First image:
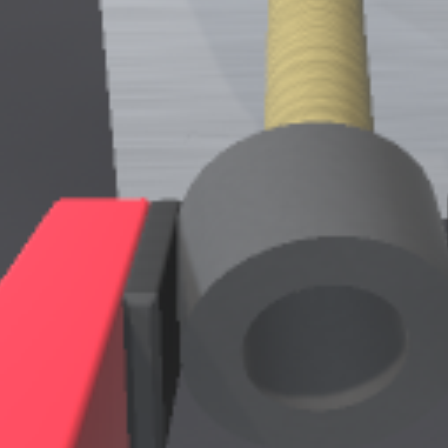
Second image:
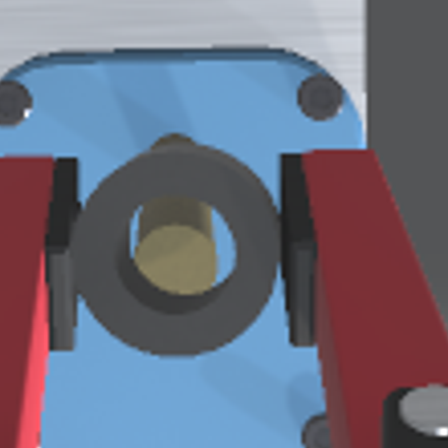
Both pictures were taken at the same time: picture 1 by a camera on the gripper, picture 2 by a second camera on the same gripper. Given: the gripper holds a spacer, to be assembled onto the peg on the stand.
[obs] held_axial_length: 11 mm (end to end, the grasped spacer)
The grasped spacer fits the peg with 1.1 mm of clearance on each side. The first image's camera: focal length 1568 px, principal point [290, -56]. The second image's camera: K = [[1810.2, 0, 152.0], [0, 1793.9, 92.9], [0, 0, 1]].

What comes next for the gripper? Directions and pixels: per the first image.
Tilt the spacer's rear end 5 degrees left and 3 degrees closer to the camera, pivoting on its leading end. Shift the spacer 1 mm right and 3 mm closer to the camera. Then push it straight on.
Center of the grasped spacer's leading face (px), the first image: [307, 225]
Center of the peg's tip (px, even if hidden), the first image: [320, 182]
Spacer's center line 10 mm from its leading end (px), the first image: [324, 340]
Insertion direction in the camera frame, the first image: [0.00, -0.44, 0.90]
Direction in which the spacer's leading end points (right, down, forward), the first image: [-0.08, -0.49, 0.87]
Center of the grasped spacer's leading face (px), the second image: [185, 238]
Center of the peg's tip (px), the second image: [175, 266]
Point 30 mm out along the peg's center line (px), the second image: [176, 351]
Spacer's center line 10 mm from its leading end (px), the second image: [175, 253]
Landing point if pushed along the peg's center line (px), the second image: [185, 236]
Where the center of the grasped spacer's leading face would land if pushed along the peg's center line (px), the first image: [307, 216]

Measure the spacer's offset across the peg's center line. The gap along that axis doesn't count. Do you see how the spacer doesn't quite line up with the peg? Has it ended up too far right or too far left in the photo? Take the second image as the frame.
It's ended up too far right.
